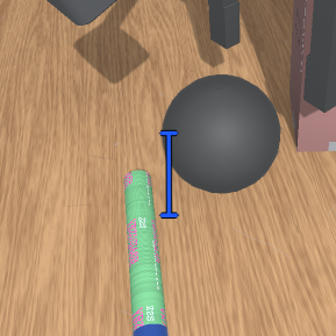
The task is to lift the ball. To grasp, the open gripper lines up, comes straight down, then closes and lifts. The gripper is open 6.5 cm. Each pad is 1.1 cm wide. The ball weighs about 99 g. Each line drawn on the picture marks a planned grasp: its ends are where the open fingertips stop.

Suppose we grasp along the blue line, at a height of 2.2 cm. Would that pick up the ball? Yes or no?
No
